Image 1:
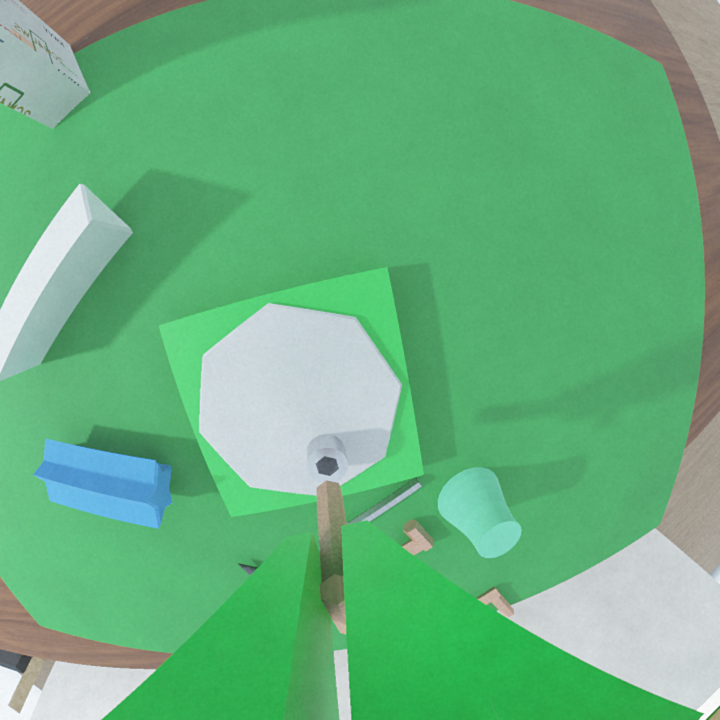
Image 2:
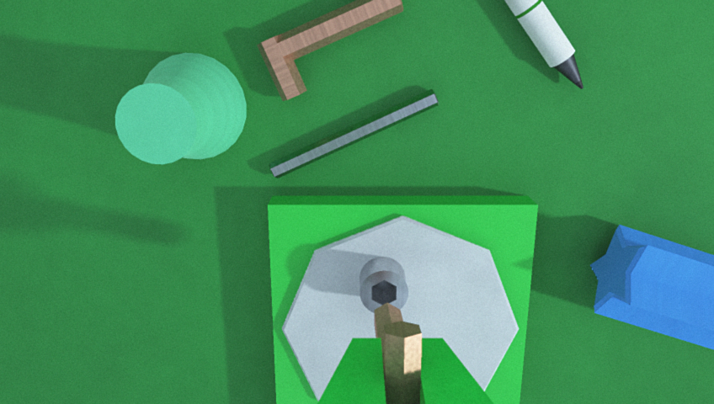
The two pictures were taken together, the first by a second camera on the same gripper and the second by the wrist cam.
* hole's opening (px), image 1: [327, 466]
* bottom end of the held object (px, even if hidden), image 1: [329, 489]
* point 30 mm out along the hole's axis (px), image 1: [332, 519]
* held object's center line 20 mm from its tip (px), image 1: [333, 534]
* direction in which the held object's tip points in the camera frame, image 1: [-0.12, -0.33, 0.94]
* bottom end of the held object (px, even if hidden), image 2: [387, 316]
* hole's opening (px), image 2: [384, 293]
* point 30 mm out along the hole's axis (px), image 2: [390, 345]
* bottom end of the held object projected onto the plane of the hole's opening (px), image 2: [384, 293]
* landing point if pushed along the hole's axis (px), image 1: [327, 466]

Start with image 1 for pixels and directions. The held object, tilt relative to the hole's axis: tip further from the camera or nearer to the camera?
nearer

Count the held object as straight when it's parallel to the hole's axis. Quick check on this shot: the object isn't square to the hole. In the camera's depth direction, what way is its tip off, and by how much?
Toward the camera, 5°

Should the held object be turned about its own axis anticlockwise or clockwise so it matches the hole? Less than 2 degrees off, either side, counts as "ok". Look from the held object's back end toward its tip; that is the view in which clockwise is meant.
ok

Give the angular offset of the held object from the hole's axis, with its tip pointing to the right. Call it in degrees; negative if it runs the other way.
0

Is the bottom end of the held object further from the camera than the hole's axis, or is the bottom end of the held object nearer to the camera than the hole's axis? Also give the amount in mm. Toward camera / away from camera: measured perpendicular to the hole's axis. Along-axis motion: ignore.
0.0 mm
